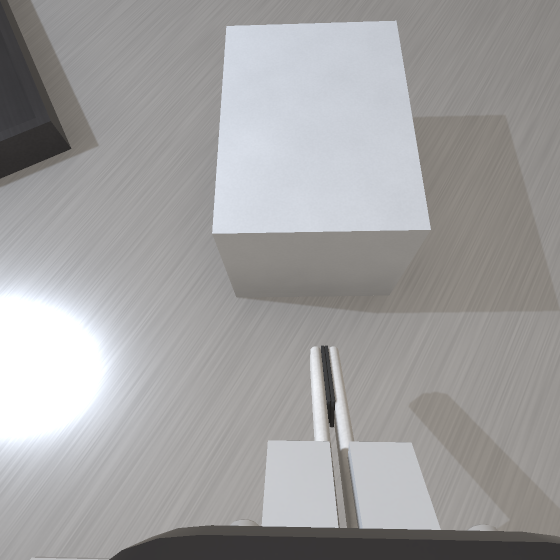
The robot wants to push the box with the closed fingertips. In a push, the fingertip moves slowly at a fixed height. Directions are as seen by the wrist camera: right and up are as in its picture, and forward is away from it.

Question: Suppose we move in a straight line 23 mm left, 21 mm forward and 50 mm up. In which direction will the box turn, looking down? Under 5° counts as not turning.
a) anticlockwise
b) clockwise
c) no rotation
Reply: b

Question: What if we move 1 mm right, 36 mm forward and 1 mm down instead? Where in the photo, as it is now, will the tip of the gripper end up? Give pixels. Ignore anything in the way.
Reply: [315, 341]

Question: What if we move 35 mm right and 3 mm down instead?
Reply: [432, 365]

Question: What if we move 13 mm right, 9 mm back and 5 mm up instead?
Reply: [369, 347]
